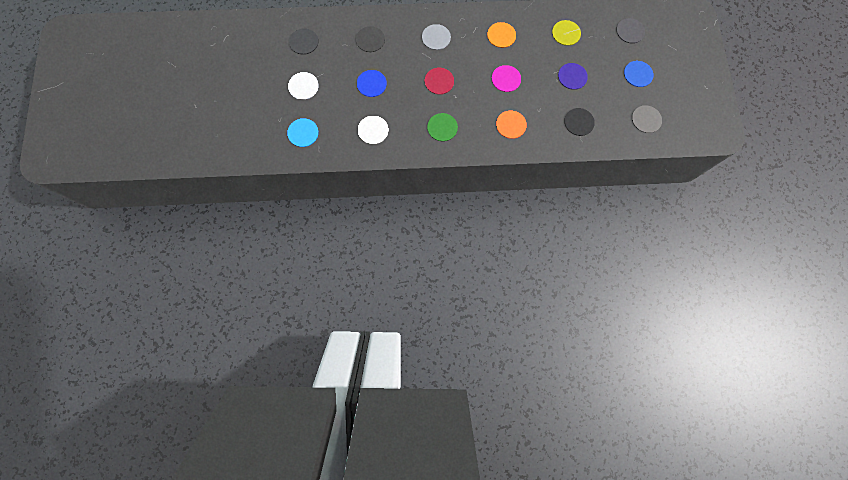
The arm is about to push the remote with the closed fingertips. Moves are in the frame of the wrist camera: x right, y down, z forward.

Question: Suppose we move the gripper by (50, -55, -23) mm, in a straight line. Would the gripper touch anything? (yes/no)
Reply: no
